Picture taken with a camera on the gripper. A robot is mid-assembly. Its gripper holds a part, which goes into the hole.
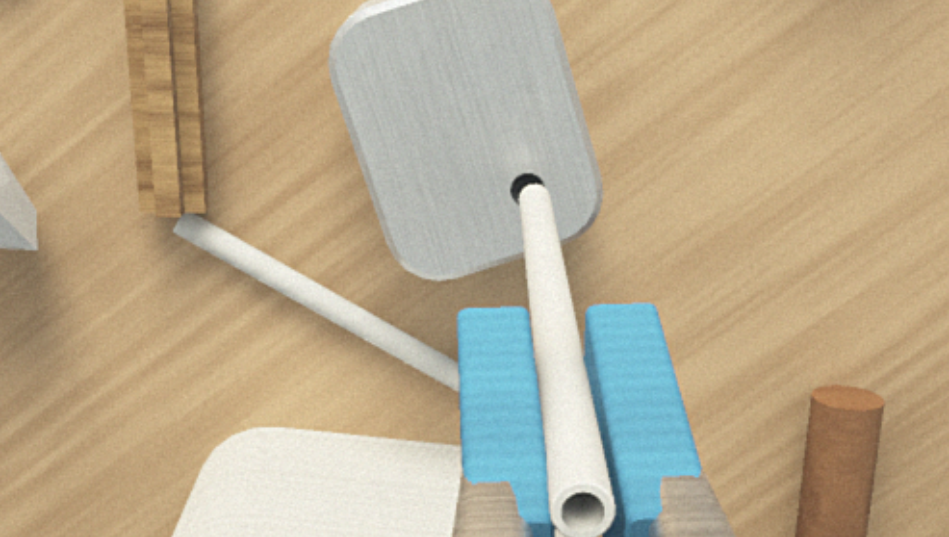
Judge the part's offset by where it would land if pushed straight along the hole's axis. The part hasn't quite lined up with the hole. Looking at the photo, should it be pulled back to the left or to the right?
It should be pulled back to the left.
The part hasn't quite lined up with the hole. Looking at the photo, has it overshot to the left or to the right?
It has overshot to the right.
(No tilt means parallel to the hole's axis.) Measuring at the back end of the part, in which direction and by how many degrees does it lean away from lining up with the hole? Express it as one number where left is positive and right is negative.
+2°
